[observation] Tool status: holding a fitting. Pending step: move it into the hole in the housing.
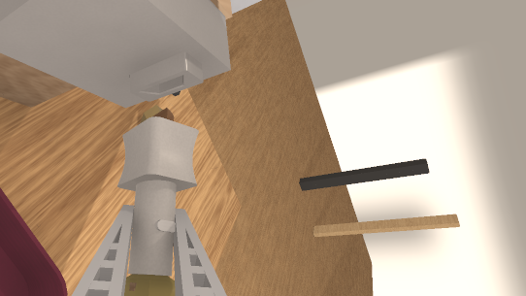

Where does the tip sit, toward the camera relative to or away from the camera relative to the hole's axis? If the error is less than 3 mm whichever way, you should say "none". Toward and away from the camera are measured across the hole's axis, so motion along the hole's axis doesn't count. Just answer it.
none
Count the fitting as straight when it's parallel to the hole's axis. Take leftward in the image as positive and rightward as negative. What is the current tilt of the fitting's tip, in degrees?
-6°
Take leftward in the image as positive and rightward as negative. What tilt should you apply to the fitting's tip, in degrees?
6°
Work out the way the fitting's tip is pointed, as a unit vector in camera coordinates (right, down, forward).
[0.06, -0.94, 0.33]
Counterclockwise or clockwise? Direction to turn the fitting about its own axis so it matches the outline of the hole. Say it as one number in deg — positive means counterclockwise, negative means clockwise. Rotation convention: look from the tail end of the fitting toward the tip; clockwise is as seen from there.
-21
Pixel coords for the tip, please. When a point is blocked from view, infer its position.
[160, 116]
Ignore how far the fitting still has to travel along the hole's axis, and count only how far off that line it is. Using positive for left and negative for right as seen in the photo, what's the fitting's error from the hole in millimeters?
+2.6 mm
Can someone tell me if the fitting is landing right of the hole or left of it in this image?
It's landing left of it.
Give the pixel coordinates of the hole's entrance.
[165, 87]
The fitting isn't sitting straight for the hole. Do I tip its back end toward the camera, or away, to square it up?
Away
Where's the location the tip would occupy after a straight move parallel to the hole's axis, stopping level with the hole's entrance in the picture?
[159, 88]
